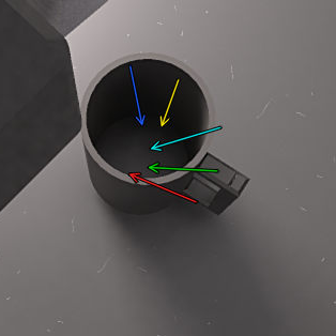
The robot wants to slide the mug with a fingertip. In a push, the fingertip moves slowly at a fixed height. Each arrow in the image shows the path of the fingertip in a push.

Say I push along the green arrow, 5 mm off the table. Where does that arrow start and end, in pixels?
From (217, 171) to (149, 167)

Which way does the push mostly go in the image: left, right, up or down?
left

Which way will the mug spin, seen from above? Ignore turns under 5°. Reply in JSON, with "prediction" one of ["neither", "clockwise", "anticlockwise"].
{"prediction": "neither"}
